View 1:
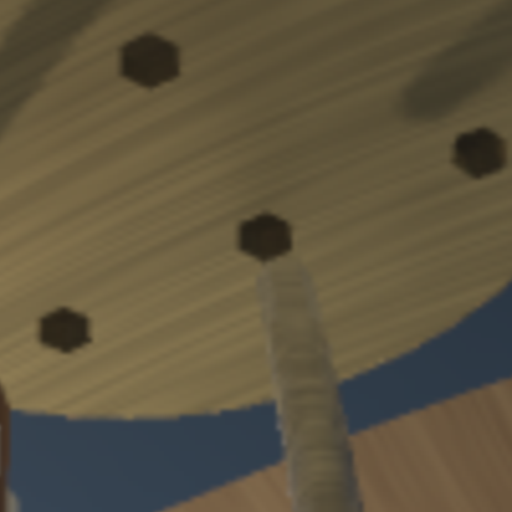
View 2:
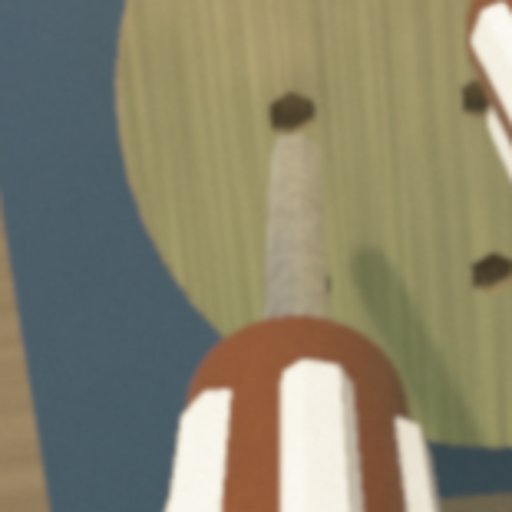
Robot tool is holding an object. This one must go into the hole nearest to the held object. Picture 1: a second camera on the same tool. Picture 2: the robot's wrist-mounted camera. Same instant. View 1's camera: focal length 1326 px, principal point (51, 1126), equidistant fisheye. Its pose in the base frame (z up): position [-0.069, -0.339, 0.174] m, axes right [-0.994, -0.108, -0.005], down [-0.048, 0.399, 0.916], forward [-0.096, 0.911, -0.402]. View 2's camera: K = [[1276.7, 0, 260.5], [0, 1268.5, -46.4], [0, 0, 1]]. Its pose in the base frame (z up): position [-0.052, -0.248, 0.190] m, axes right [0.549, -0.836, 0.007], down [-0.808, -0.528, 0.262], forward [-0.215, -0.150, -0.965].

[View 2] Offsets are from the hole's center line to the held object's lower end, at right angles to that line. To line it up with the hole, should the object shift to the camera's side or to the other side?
the camera's side
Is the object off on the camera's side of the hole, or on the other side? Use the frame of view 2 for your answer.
the other side
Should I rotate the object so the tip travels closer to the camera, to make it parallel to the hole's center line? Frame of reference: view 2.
yes
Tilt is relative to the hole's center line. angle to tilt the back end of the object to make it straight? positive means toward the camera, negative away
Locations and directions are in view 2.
-2°
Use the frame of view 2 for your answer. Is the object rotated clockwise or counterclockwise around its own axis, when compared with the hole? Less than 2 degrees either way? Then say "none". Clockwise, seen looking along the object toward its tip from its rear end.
clockwise
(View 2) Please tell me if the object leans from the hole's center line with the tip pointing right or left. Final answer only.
right
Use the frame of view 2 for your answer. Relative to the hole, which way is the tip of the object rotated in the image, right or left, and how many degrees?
Right, 2 degrees
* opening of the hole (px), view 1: (265, 237)
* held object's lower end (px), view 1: (283, 277)
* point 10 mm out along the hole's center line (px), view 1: (277, 288)
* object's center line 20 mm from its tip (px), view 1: (309, 408)
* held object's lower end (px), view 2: (295, 152)
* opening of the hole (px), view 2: (292, 115)
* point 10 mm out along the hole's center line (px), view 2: (295, 152)
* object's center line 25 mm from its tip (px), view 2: (296, 266)
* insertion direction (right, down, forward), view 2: [-0.01, -0.26, 0.97]
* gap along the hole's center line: 8.5 mm
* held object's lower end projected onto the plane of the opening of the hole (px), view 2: (292, 121)
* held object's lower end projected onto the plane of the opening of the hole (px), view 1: (272, 234)
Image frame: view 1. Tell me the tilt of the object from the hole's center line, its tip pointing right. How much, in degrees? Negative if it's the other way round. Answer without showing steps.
1
